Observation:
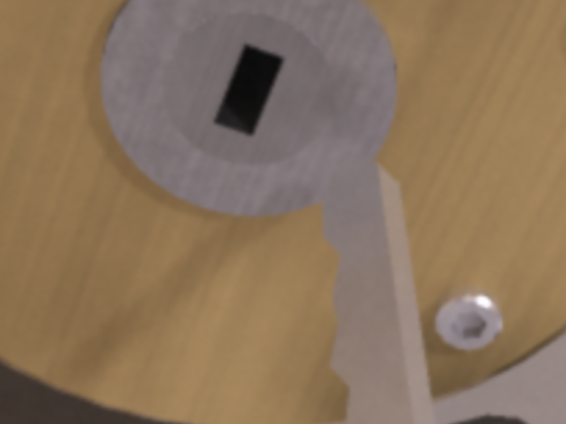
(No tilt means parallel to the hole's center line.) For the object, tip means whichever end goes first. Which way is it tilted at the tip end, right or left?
left
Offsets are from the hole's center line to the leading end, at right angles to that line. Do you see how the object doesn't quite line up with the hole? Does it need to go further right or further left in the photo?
It needs to go further left.
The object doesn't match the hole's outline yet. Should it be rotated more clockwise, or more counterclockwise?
It should be rotated more counterclockwise.
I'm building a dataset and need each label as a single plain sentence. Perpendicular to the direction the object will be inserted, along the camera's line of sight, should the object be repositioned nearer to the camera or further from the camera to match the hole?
It should be repositioned nearer to the camera.
